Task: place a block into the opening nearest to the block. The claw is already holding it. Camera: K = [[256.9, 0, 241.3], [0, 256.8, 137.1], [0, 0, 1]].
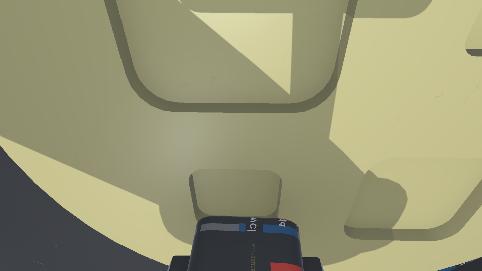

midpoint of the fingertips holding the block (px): (245, 268)
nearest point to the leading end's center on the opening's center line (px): (233, 232)
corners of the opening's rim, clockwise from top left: (186, 168), (283, 169), (276, 228), (196, 226)
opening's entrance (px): (235, 201)
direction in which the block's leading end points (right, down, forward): [0.05, -0.68, 0.74]
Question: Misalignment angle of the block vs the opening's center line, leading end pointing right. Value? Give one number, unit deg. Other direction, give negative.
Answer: 1
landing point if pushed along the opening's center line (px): (247, 209)
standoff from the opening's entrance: 17 mm
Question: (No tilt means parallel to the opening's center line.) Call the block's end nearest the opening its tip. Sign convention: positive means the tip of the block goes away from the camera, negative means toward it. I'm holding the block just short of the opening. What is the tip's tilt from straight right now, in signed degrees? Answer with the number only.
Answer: -6
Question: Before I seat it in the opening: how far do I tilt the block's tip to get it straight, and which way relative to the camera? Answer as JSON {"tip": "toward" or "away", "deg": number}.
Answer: {"tip": "away", "deg": 6}
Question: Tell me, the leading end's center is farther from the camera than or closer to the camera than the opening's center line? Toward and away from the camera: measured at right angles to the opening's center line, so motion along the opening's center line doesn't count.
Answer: farther
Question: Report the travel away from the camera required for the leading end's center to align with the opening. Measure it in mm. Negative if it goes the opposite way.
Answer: -6
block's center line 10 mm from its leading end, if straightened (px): (246, 262)
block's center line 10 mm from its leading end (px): (246, 264)
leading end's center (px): (247, 240)
